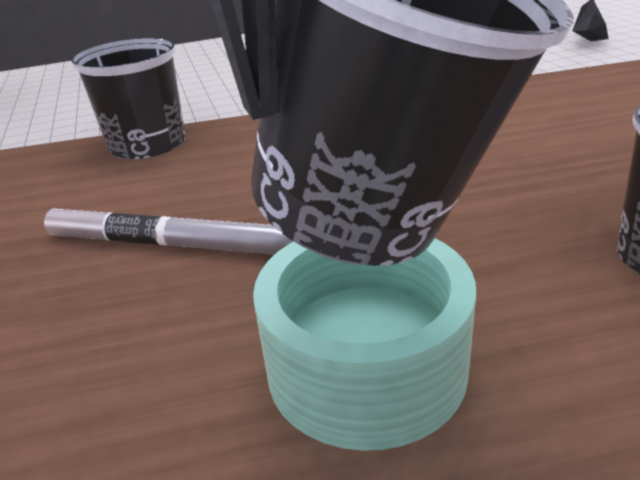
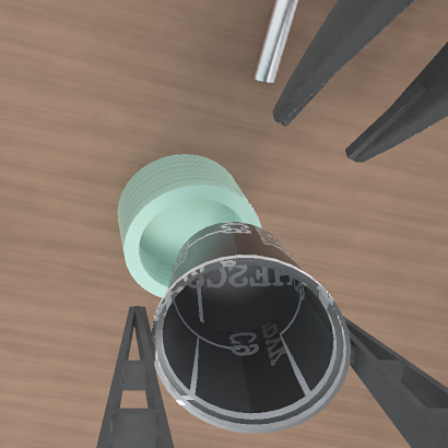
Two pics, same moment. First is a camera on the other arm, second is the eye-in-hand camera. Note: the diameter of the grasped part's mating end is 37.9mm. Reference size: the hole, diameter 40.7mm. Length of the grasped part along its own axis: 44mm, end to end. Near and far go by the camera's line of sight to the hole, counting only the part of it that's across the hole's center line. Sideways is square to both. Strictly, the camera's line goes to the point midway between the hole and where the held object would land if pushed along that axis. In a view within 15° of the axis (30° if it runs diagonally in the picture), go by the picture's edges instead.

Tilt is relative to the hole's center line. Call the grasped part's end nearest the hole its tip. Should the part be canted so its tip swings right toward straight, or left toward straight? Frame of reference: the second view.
Left
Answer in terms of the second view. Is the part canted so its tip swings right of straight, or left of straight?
Right
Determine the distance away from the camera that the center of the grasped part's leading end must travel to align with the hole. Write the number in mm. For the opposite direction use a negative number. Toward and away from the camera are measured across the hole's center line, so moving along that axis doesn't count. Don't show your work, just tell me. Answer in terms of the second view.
2.9
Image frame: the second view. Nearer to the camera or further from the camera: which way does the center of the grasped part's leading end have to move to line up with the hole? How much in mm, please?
further, 2.9 mm
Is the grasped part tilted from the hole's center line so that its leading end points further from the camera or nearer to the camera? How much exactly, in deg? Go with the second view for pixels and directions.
further, 19°
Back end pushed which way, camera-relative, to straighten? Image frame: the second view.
Away from the camera.
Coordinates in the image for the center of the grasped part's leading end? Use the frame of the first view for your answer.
(346, 197)
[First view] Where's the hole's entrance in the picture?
(362, 282)
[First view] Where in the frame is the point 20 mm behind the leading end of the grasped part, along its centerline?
(377, 108)
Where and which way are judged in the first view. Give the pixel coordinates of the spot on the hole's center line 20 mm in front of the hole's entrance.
(359, 209)
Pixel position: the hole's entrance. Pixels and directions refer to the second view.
(193, 246)
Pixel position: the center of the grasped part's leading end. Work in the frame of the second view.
(232, 278)
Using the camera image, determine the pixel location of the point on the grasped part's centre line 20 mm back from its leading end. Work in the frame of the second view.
(237, 305)
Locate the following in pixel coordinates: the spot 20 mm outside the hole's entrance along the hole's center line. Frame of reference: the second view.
(205, 279)
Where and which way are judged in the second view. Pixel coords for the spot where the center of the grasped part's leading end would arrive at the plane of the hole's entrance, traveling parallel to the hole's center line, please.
(210, 232)
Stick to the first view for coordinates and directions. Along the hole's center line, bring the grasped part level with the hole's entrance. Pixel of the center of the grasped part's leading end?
(352, 305)
